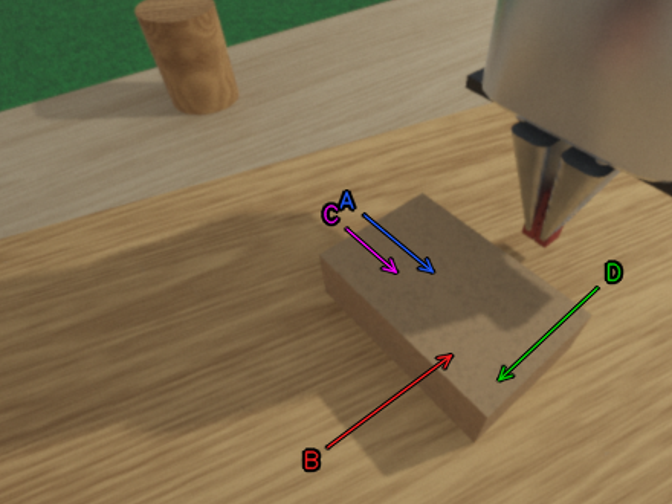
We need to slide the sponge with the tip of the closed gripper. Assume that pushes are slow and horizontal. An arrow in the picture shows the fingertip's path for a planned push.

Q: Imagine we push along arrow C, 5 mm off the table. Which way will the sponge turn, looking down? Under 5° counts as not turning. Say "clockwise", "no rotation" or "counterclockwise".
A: no rotation
